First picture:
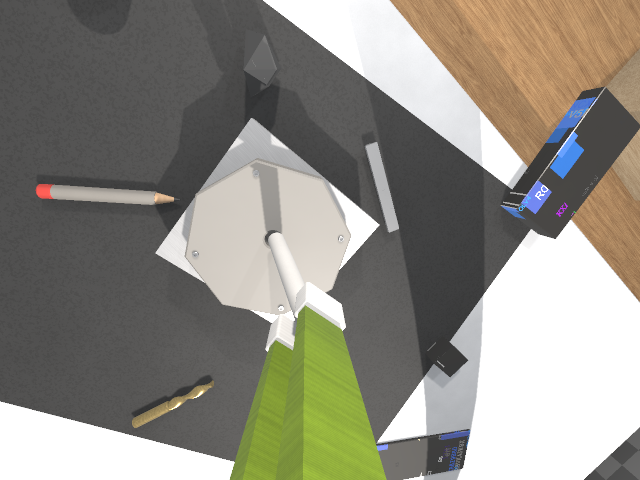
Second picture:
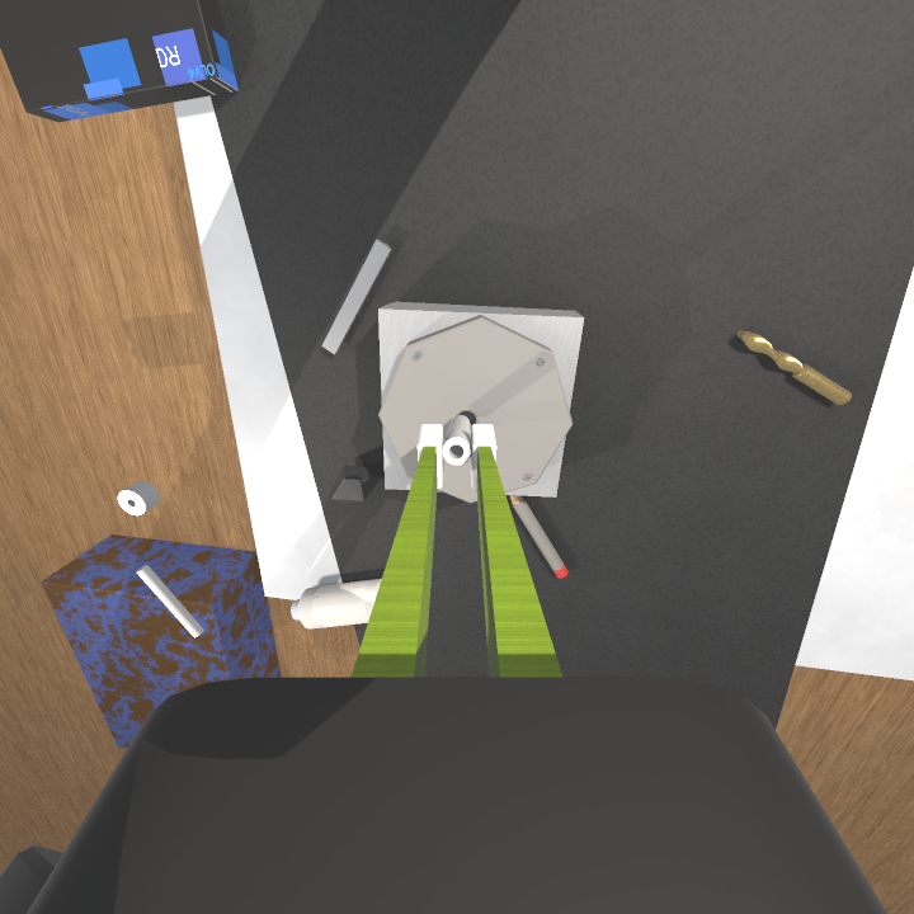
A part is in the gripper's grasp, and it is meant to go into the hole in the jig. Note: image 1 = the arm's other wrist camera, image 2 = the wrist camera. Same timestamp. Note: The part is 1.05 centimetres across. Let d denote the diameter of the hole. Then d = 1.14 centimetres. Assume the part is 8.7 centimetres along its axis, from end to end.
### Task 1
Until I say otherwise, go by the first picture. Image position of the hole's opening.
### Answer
[273, 239]
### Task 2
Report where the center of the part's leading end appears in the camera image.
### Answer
[276, 240]
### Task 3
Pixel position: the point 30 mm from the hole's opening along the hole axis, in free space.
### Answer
[271, 257]
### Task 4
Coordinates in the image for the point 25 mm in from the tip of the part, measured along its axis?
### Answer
[284, 260]
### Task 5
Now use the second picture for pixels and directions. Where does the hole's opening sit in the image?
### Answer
[466, 421]
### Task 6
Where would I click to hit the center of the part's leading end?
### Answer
[460, 424]
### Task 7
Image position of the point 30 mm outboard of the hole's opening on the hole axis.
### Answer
[465, 441]
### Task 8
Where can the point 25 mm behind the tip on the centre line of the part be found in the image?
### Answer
[459, 430]
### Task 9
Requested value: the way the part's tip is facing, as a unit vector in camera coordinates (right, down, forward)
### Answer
[0.03, -0.19, 0.98]
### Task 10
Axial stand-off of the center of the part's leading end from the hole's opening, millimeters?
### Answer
7 mm
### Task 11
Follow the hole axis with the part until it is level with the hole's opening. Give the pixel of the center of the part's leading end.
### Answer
[461, 420]
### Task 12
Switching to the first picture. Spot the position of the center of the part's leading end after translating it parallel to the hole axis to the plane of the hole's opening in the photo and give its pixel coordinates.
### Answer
[276, 236]
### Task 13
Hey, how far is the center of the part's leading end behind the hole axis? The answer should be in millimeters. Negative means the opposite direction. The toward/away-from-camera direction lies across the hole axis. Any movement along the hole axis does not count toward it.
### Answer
-2
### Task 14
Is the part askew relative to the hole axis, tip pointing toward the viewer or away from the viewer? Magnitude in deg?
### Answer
8° toward
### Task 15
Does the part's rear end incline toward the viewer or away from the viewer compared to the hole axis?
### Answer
Away
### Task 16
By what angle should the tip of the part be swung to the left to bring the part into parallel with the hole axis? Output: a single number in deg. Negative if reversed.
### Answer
-12
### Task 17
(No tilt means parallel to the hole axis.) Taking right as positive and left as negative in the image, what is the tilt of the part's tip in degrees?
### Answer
-12°
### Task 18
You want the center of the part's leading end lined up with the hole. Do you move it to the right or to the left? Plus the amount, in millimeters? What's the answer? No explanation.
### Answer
2 mm left
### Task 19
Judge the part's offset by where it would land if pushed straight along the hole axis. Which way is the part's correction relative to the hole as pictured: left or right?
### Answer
Left
